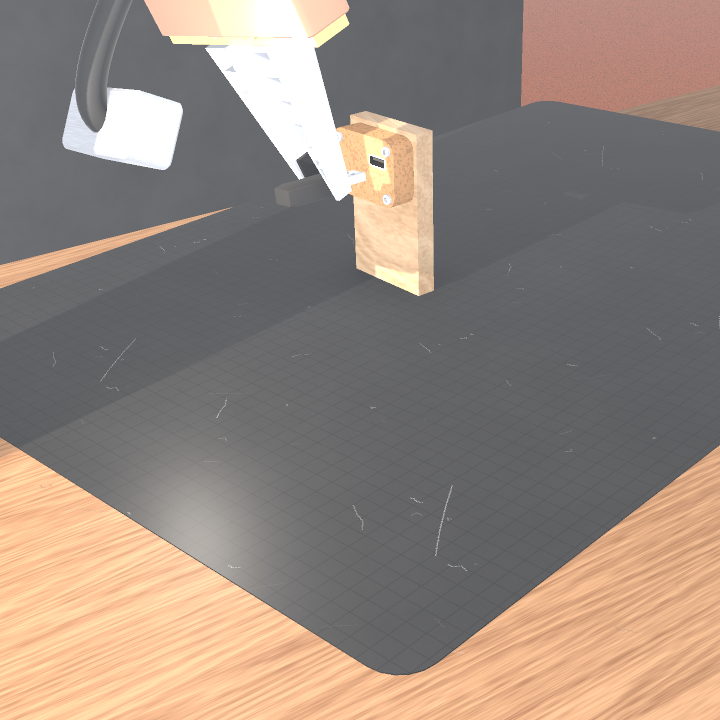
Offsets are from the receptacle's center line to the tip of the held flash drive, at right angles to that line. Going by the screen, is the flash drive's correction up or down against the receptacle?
The correction is up on the screen.
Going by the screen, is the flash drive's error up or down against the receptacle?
The error is down on the screen.
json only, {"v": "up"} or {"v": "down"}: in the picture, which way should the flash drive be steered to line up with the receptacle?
{"v": "up"}
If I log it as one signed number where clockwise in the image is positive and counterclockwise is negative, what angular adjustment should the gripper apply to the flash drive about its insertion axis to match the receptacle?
7°
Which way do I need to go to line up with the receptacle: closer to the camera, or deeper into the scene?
Deeper into the scene.
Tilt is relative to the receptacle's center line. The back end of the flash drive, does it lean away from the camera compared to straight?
Yes
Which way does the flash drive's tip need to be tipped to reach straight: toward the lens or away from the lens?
Away from the lens, by 3°.
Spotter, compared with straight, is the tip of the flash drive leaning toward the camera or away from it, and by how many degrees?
Toward the camera, 3°
